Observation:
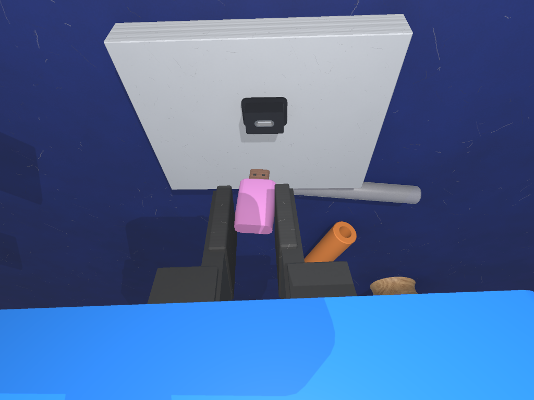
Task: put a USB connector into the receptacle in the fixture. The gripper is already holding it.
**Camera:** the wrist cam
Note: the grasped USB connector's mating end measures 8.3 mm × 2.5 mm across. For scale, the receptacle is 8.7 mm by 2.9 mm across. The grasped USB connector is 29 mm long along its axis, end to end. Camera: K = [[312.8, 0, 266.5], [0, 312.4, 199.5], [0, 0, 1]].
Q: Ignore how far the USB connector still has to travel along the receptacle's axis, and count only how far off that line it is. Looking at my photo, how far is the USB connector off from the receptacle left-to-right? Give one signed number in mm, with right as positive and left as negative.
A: -1.2 mm

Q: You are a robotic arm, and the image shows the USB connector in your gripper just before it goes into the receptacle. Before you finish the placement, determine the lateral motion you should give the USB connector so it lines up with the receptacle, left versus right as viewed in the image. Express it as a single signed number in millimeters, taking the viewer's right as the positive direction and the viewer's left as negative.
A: +1.2 mm

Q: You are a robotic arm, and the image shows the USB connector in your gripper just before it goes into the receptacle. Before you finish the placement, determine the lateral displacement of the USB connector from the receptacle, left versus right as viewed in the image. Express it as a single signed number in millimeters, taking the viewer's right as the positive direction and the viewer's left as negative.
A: -1.2 mm

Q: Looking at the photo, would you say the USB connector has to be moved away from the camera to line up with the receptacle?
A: Yes

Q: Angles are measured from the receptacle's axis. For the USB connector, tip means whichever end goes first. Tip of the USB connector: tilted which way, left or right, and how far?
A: 3° to the right

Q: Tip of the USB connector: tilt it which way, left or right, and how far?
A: 3° to the left

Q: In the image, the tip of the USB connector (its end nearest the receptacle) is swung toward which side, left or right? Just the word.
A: right
